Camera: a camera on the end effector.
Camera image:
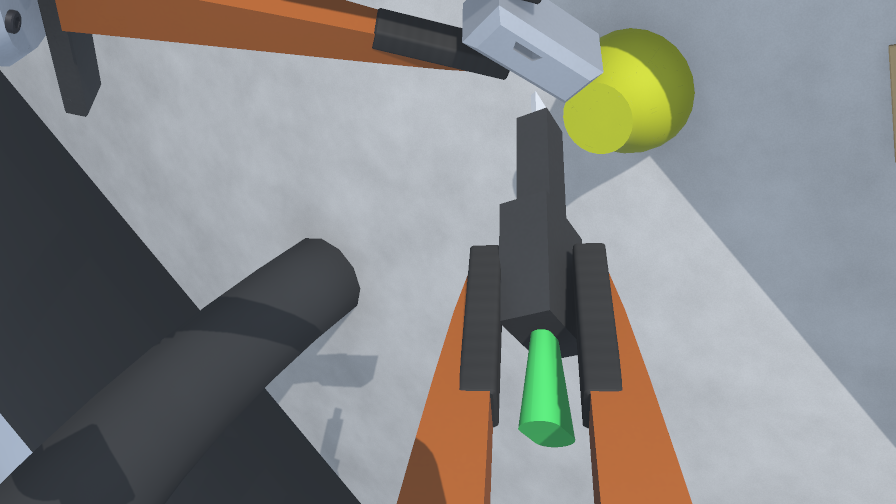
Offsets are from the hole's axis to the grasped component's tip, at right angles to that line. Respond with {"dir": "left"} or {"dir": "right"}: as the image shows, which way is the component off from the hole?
{"dir": "right"}
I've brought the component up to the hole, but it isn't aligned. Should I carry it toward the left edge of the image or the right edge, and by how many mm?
The left edge, 2 mm
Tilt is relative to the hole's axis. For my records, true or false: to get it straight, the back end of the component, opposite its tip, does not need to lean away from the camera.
False
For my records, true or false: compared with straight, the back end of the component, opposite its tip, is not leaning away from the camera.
True
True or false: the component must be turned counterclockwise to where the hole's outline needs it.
True
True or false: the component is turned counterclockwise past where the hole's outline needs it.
False
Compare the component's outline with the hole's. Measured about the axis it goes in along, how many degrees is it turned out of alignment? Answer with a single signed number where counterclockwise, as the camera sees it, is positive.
-24 degrees
